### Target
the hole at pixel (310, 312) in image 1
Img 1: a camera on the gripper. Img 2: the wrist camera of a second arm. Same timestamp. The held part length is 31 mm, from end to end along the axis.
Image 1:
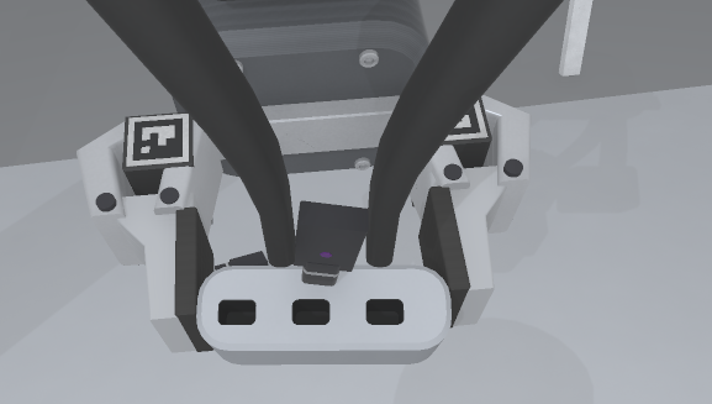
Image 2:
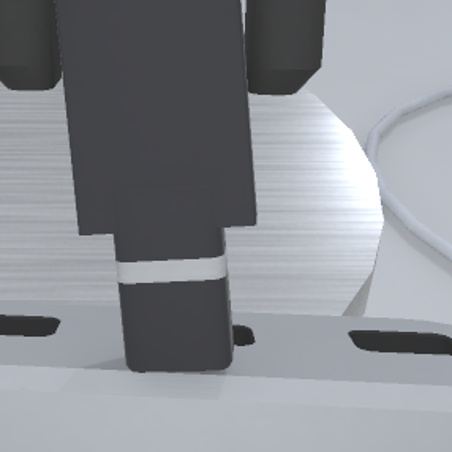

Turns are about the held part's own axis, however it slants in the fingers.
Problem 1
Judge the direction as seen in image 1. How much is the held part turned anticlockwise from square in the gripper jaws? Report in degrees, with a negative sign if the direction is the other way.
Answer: -4.7
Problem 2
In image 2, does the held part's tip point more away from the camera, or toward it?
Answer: away
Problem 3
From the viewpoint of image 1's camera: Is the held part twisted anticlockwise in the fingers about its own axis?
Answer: no
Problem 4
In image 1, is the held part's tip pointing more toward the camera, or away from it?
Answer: away
